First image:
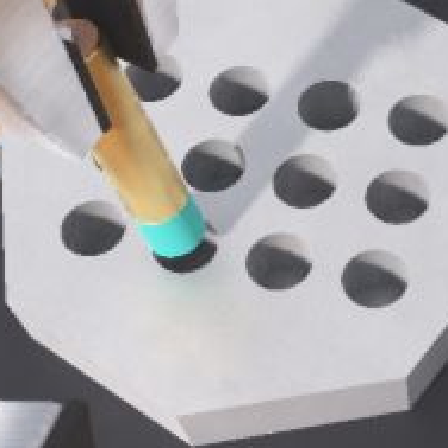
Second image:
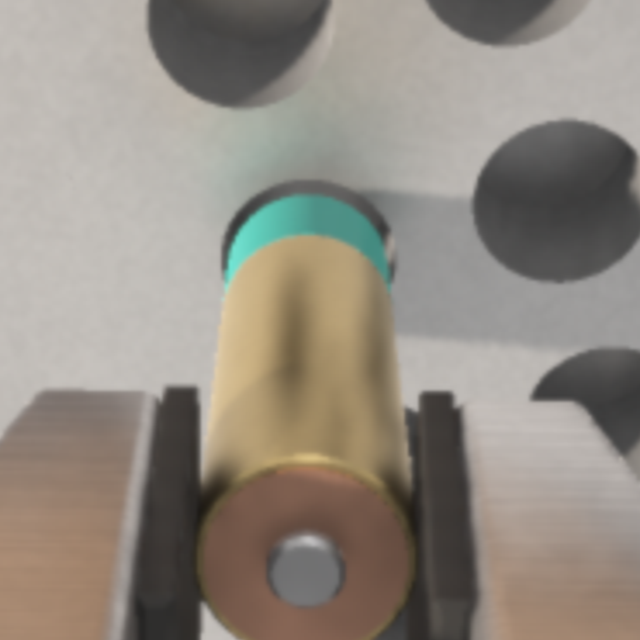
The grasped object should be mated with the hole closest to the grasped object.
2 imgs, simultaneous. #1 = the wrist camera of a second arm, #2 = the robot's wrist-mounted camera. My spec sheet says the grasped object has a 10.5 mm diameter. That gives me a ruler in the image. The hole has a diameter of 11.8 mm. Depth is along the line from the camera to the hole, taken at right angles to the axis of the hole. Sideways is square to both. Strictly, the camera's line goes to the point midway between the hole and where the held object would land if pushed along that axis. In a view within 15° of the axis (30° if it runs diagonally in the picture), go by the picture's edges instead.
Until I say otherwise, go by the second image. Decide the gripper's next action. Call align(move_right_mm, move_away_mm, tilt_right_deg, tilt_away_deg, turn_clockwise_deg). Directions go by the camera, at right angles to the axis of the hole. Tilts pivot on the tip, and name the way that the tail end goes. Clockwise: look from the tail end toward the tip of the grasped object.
align(0.0, 0.7, 0, 9, 0)
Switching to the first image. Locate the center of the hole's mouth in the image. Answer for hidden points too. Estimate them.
[185, 244]
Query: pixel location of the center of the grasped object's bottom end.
[178, 233]
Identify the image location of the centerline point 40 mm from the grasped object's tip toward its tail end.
[78, 63]
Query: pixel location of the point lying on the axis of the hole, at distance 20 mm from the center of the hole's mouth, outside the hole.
[157, 176]
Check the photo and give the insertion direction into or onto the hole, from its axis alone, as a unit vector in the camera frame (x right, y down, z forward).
[0.03, 0.39, 0.92]
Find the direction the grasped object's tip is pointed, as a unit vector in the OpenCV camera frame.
[0.17, 0.46, 0.87]
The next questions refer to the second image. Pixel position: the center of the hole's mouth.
[308, 260]
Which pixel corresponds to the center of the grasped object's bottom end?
[308, 270]
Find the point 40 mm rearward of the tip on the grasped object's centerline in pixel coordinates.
[306, 526]
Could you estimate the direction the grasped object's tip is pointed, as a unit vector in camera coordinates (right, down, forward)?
[0.00, -0.39, 0.92]
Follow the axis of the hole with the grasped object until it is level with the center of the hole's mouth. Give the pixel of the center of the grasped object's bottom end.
[308, 250]
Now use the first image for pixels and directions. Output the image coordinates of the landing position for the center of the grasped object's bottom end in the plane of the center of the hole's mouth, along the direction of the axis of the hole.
[181, 242]
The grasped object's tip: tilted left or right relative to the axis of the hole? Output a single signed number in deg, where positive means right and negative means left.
6
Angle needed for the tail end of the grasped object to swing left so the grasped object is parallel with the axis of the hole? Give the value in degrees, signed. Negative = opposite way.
-6
